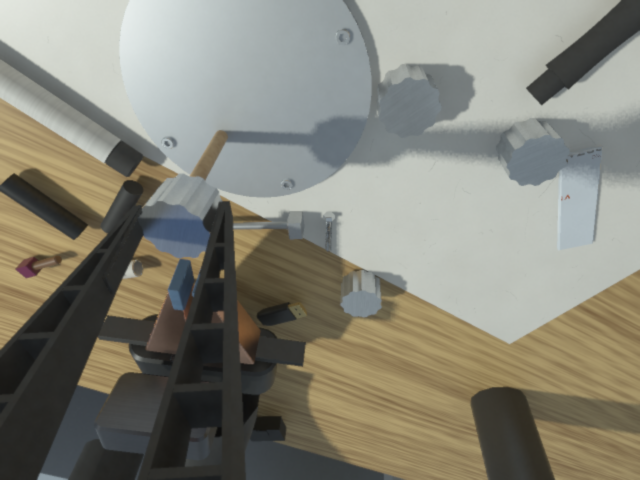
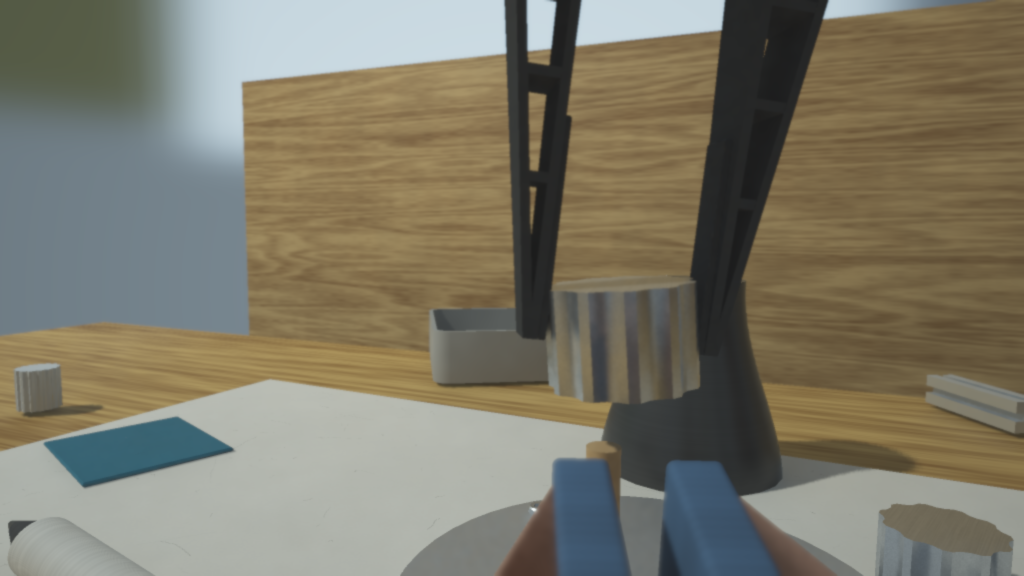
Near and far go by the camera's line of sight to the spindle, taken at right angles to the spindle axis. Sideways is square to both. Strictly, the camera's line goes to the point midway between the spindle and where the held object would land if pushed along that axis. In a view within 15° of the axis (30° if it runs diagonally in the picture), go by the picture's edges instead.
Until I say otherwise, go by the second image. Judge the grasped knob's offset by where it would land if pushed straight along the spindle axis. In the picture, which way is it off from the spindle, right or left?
right
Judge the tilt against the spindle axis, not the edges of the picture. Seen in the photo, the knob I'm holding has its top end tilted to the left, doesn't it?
Yes
